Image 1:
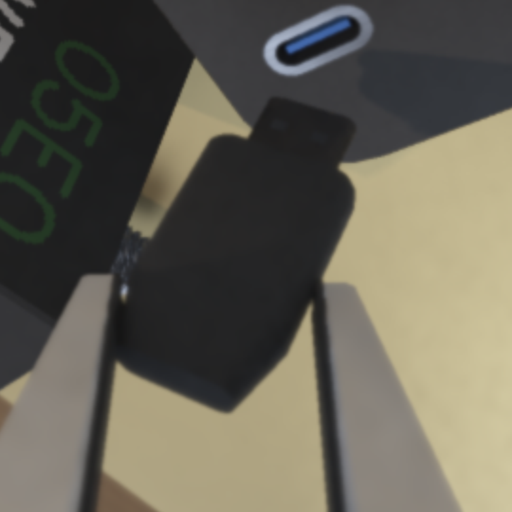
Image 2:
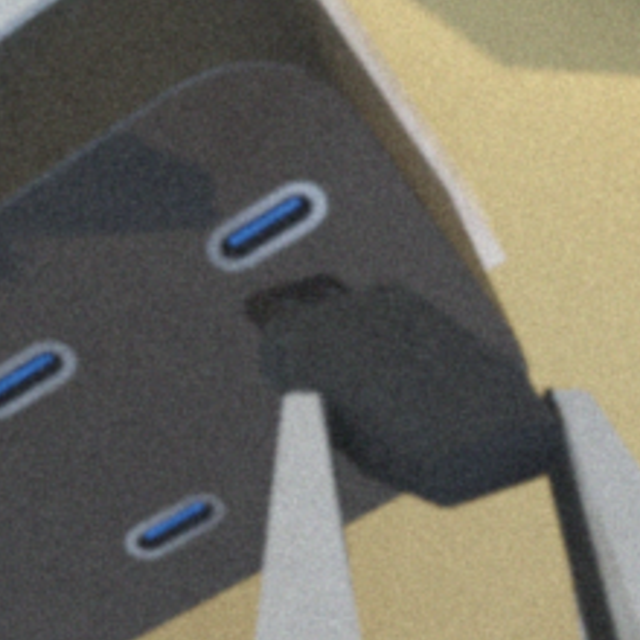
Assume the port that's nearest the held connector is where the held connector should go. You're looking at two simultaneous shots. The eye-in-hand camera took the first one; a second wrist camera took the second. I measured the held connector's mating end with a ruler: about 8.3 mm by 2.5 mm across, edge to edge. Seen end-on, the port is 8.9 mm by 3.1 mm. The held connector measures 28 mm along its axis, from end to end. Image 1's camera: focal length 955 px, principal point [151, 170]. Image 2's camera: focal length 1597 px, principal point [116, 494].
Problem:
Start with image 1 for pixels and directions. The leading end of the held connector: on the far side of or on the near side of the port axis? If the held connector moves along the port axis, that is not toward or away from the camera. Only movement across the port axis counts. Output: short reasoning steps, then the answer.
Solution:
Image 1: tip at [312, 114], port at [317, 41]
Image 2: tip at [288, 295], port at [266, 227]
Let g be the gap along the axis, d the offset away from image 1's camera, and s the offset to the right in image 1
s ≈ 0.2 mm
In image 1 it looks 6.4 mm out along the axis: 0.55 g + 0.83 d = 6.4
In image 2 it looks 5.6 mm out along the axis: 0.61 g - 0.76 d - 0.23 s = 5.6
Solving: g = 10.3 mm, d = 0.9 mm
=> Far side
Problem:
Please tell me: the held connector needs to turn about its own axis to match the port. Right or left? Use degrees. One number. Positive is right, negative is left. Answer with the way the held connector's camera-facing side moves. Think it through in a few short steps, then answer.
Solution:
Across its tip, its midline runs from [269, 100] to [357, 127]
Matched to the port, that would run from [276, 119] to [351, 108]
So it's rolled about 34° right
=> -34
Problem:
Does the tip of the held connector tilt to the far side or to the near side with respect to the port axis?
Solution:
Near side
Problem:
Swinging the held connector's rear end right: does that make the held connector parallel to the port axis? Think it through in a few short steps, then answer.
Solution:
Tip at [312, 114]
20 mm back along its center line: [217, 294]
If it were straight, that would be at [297, 281]
The difference has a component of 79.5 px left
At about 13.36 px/mm, that's 79.5 / 13.36 = 6.0 mm
Its rear end leans asin(6.0 / 20) = 17° that way, so its tip points right
=> Yes
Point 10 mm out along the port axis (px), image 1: [311, 104]
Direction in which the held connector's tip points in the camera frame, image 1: [0.46, -0.73, 0.51]
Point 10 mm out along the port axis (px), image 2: [290, 301]
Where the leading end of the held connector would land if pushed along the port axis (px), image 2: [264, 218]
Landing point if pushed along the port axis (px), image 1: [318, 48]
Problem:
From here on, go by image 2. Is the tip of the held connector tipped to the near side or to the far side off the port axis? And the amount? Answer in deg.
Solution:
Far side, 6°
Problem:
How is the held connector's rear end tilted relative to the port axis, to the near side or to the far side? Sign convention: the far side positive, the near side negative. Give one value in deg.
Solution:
-6
